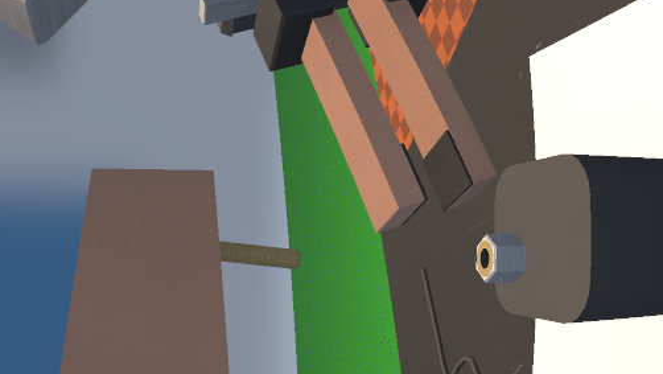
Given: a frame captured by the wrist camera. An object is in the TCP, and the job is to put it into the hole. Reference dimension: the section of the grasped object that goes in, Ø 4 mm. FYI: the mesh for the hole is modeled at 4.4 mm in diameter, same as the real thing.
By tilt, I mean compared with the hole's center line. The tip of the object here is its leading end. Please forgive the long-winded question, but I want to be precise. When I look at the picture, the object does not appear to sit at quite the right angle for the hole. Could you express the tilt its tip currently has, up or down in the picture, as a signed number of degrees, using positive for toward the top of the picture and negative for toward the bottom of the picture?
-6°
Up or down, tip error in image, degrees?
Down 6°
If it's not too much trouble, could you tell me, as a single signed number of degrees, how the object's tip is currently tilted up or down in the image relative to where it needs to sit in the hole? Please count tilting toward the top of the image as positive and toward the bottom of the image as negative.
-6°
